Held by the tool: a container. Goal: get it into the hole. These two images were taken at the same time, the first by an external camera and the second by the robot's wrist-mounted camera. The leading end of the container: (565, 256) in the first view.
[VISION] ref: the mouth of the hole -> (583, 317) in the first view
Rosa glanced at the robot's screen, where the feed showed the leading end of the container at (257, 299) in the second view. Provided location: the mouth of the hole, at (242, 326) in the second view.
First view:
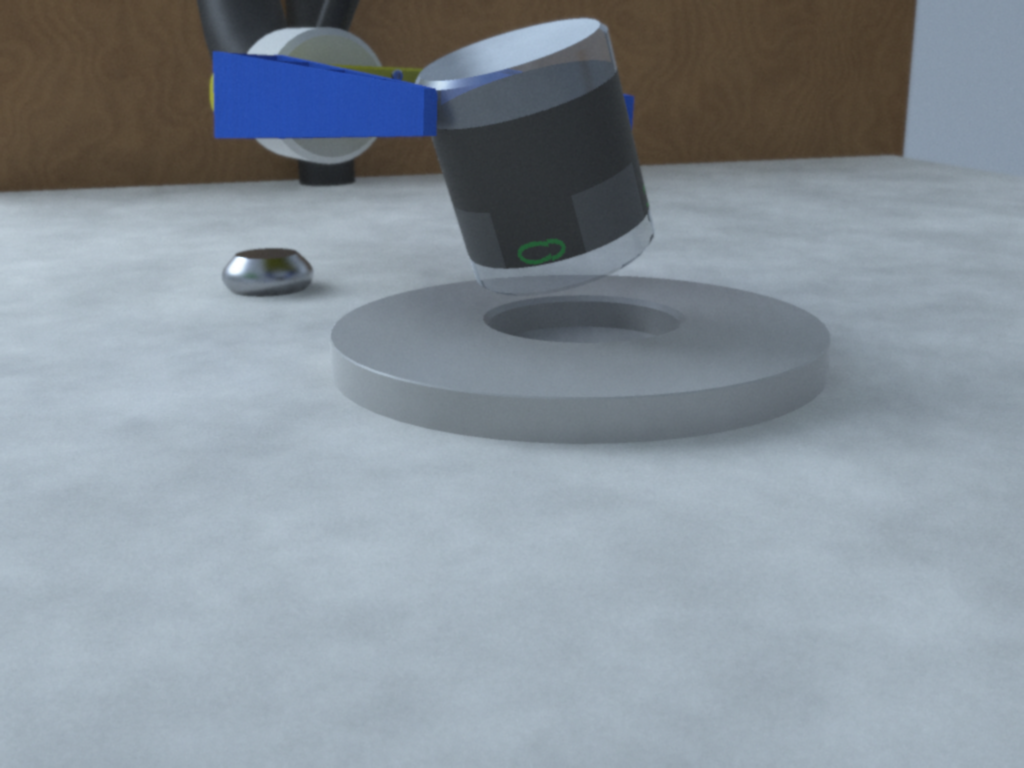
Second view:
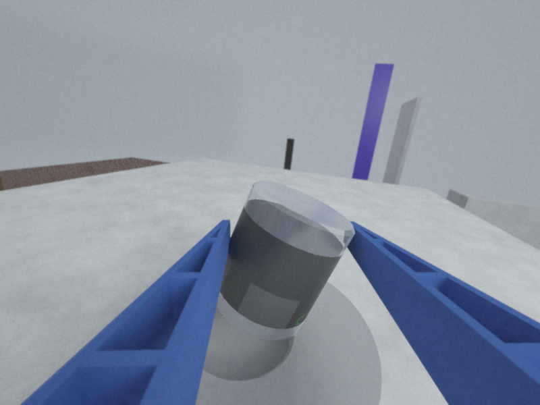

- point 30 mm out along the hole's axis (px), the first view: (584, 230)
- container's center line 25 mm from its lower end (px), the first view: (546, 187)
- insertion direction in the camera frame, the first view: [0.01, 0.96, 0.29]
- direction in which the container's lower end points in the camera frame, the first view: [0.27, 0.86, 0.43]
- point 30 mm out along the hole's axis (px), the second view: (244, 289)
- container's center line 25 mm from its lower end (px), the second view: (272, 268)
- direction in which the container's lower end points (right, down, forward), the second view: [-0.40, 0.88, 0.26]
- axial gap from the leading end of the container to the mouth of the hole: 22.1 mm
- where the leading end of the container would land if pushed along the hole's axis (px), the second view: (254, 326)
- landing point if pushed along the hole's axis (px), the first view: (565, 320)
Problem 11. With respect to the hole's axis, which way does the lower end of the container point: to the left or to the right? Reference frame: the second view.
left
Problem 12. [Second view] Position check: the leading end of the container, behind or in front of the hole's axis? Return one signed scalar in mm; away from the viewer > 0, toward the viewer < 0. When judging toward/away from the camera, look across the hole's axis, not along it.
0.8
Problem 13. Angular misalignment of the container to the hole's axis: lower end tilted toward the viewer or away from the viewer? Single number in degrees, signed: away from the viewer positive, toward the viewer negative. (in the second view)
-1
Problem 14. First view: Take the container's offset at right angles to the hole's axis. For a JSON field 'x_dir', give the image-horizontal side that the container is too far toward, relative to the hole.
left
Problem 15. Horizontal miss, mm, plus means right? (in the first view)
-6.4 mm
